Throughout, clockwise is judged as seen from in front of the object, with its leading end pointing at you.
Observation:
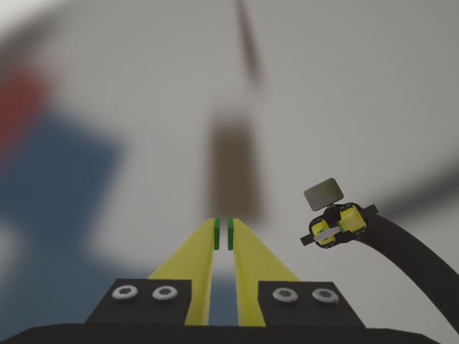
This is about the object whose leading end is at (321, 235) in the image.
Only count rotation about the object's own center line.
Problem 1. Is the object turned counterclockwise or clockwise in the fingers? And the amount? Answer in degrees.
Counterclockwise, 5 deg
